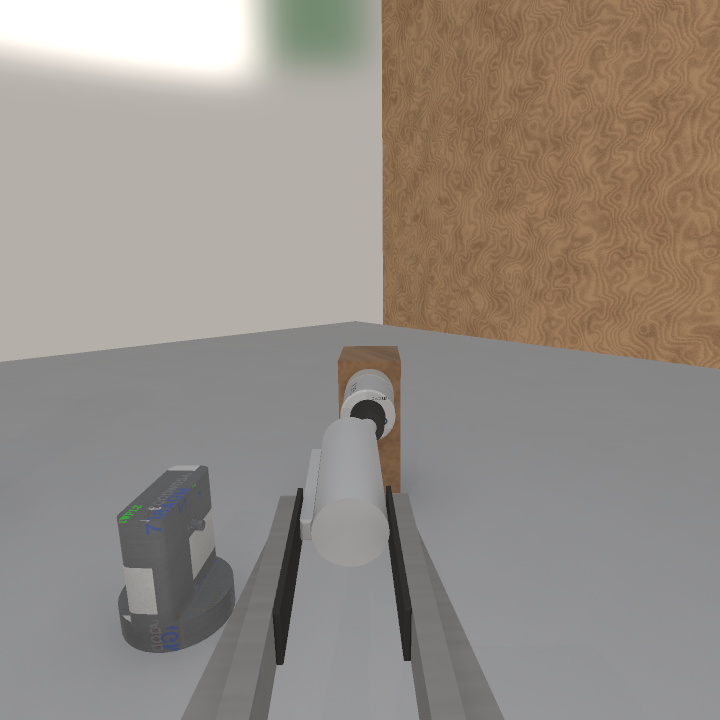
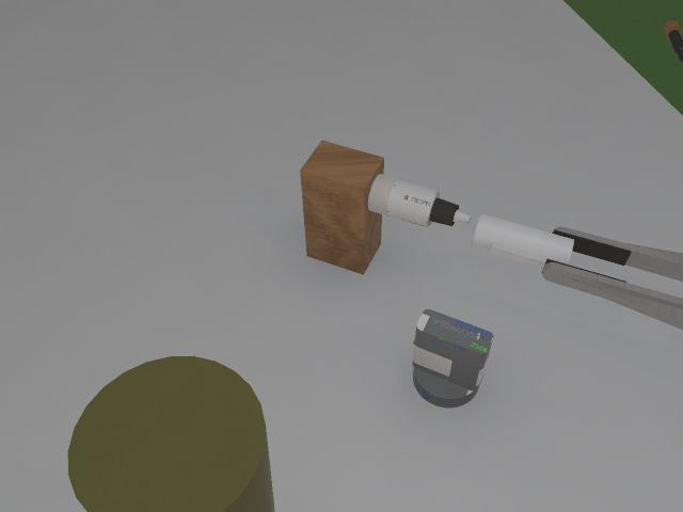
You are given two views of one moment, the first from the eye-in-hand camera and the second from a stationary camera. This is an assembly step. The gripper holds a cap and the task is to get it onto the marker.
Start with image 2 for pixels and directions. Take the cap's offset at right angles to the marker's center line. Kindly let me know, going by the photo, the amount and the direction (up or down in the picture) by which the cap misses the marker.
Down, 3.3 mm

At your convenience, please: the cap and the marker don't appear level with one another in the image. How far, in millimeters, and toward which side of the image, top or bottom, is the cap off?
Toward the bottom, 3.3 mm

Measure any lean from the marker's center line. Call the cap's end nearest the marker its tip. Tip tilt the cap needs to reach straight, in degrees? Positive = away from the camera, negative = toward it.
+4°

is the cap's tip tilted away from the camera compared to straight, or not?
no

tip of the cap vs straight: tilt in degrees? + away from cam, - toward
-4°

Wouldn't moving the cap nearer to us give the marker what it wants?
No

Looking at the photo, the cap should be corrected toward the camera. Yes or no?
No

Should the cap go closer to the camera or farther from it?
Farther
